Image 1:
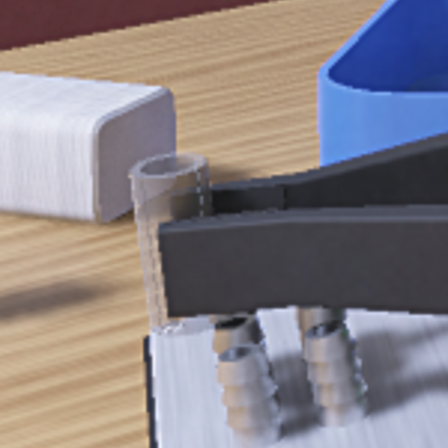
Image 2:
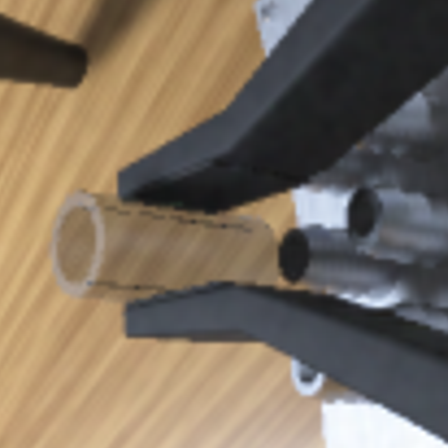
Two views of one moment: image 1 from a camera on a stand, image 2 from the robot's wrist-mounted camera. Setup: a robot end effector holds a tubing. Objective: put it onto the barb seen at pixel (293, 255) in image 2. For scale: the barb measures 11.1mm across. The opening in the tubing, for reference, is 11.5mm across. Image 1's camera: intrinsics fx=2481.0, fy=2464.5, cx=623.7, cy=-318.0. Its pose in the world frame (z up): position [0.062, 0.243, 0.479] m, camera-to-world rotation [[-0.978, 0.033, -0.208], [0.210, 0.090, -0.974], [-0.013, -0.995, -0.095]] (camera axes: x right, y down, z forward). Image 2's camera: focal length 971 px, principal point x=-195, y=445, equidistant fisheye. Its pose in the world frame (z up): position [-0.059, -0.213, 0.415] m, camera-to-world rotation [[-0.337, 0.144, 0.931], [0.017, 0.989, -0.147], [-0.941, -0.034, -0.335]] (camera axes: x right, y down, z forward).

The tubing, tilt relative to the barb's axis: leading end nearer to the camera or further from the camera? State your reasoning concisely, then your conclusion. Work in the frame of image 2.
Leading end at x=250, y=264
30 mm back along its center line: x=98, y=246
If it were straight, that would be at x=89, y=248
The difference has a component of 7.8 px nearer to the camera
At about 2.9 px/mm, that's 7.8 / 2.9 = 2.7 mm
Its tail end leans asin(2.7 / 30) = 5° that way, so its leading end points further from the camera
Final answer: Further

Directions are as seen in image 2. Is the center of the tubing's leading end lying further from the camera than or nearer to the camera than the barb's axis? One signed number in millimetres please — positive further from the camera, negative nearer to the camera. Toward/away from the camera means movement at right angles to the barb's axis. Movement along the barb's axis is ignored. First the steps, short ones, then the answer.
Image 2: leading end at x=250, y=264, barb at x=293, y=255
Image 1: leading end at x=188, y=322, barb at x=234, y=322
Let g be the gap along the axis, d the offset away from image 2's camera, and s the offset downward in image 2
s ≈ 2.2 mm
In image 2 it looks 7.1 mm out along the axis: 0.79 g + 0.61 d - 0.01 s = 7.1
In image 1 it looks -9.0 mm across the axis (right is positive): -0.92 d - 0.39 s = -9.0
Solving: g = 2.2 mm, d = 8.8 mm
Final answer: 8.8
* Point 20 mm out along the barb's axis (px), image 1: x=214, y=231
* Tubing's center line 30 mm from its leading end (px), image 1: x=170, y=183
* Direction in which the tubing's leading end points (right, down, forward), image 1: [0.10, 0.99, 0.13]
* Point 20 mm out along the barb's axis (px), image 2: x=188, y=243
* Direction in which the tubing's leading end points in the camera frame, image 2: [0.97, 0.00, 0.25]
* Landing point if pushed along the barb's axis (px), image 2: x=260, y=265
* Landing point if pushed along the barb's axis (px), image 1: x=190, y=331

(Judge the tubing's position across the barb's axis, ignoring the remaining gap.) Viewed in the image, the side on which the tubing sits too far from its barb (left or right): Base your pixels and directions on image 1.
Left
